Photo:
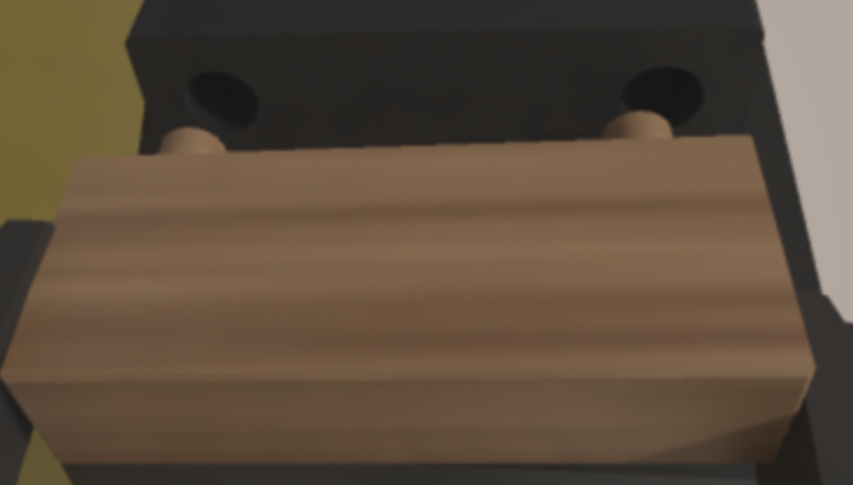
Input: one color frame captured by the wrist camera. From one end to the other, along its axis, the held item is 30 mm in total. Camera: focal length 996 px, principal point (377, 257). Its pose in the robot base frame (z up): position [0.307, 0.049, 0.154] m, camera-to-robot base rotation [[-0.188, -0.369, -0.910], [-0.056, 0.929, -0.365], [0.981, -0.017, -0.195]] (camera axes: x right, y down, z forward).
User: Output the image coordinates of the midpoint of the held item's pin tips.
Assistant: (409, 140)
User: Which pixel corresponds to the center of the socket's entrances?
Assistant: (434, 100)
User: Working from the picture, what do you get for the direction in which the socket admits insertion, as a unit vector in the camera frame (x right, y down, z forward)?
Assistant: [0.11, -0.75, 0.66]
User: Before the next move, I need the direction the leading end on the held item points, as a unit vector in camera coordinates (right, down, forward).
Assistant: [0.05, -0.76, 0.65]
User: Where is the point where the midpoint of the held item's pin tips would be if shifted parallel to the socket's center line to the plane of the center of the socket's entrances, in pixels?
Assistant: (412, 119)
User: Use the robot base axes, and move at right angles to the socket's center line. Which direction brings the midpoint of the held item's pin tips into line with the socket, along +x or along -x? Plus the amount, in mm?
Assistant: 2.0 mm +x
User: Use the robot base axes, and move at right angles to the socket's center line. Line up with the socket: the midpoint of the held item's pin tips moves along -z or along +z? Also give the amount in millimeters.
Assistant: 2.4 mm +z
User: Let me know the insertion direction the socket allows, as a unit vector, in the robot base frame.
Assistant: [-0.34, -0.94, -0.01]
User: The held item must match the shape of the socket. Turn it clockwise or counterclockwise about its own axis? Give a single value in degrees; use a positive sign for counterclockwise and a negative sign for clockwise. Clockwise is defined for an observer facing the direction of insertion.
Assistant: 0
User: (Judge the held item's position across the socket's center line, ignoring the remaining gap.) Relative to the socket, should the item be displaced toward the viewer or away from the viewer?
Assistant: Toward the viewer
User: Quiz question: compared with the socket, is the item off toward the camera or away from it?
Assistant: Away from it
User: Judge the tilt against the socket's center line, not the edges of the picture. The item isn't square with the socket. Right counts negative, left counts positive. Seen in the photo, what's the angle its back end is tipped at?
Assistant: -3°
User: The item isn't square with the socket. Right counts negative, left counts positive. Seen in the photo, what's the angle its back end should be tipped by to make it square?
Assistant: 3°
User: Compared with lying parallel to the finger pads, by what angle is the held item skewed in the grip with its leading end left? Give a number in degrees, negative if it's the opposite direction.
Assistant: 3
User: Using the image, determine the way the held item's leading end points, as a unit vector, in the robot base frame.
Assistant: [-0.32, -0.95, -0.06]
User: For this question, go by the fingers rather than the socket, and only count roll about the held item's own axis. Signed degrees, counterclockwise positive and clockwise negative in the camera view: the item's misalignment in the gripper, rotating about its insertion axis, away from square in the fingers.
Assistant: 6°
